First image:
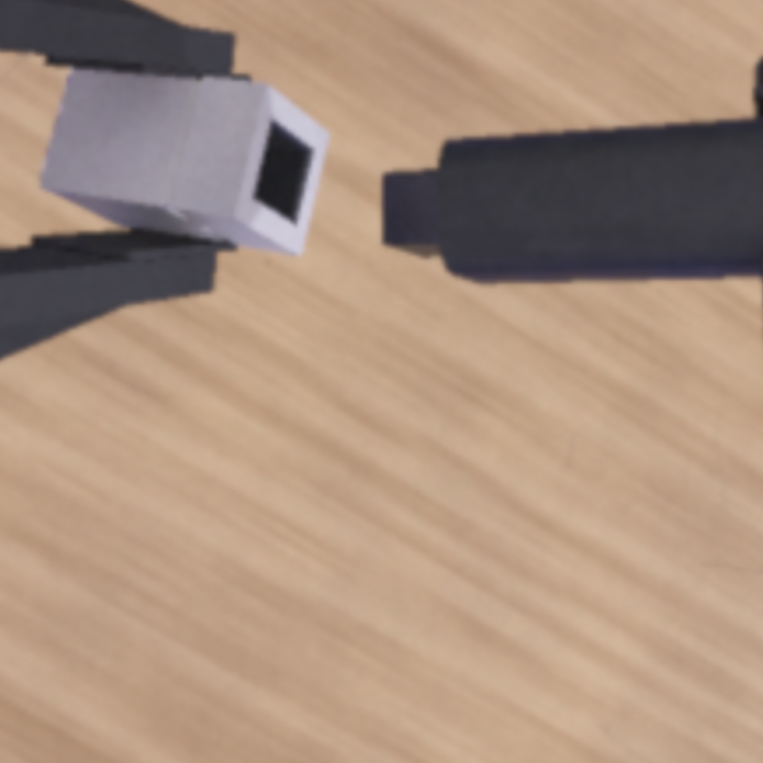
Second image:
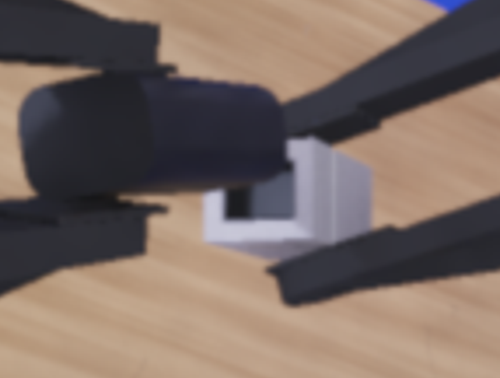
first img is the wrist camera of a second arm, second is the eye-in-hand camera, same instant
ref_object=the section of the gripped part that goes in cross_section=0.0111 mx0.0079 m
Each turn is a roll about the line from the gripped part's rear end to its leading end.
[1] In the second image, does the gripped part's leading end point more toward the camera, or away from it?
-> Away
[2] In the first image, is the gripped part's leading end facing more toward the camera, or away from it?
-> Away
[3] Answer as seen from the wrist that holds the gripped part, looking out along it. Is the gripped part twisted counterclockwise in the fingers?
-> Yes
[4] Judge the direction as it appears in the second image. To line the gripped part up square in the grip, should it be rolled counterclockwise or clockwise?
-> Clockwise
